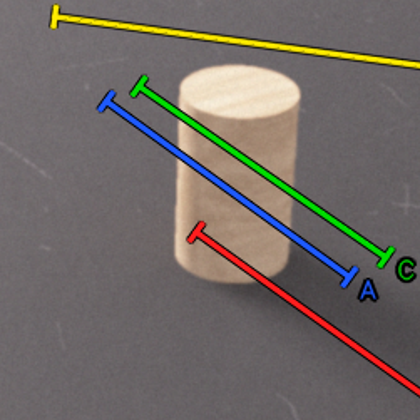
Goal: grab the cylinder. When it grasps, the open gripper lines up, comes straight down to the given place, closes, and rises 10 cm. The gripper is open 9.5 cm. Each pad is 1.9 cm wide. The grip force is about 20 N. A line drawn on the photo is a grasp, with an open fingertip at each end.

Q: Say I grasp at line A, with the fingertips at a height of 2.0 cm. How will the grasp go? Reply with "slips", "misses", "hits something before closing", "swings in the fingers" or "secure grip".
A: secure grip
